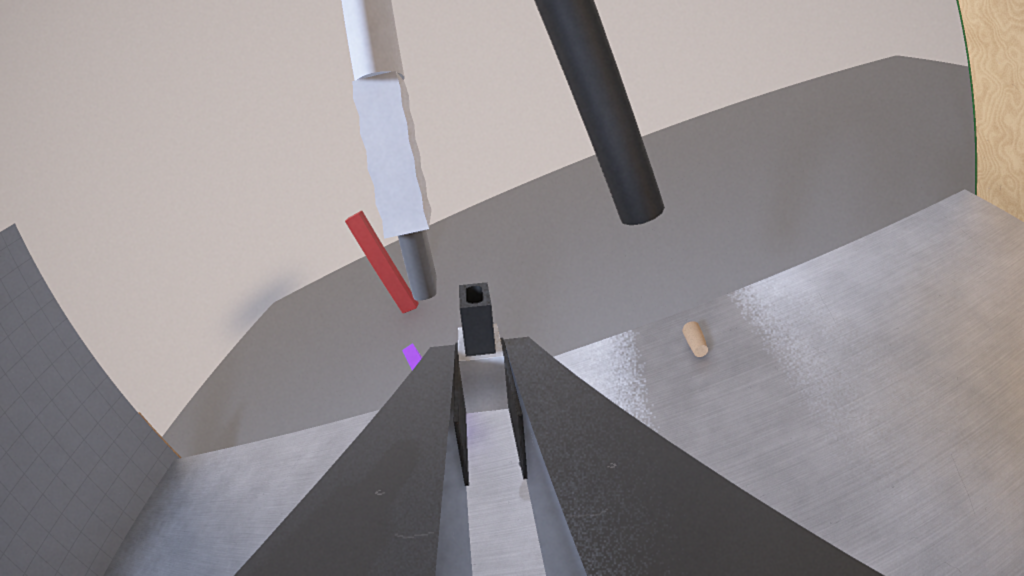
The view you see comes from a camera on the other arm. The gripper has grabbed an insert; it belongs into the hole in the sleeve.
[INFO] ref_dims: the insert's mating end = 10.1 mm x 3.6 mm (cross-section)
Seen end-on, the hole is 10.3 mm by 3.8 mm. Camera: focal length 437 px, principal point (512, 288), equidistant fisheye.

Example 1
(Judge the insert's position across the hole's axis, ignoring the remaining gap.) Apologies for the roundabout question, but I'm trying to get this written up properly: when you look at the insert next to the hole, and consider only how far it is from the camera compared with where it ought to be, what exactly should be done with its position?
Move it farther from the camera

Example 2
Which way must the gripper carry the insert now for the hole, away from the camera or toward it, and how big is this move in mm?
Away from the camera, 24.8 mm.

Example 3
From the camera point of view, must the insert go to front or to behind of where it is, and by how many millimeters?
To behind, 24.8 mm

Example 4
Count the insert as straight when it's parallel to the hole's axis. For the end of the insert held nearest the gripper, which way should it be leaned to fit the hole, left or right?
right

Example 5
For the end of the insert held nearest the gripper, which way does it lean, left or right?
left

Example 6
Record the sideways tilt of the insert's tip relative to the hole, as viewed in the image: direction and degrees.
Right, 6°

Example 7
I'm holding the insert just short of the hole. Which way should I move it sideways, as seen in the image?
Right.

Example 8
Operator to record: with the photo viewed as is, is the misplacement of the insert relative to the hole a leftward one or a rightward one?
Leftward

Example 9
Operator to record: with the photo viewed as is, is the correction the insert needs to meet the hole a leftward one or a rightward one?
Rightward
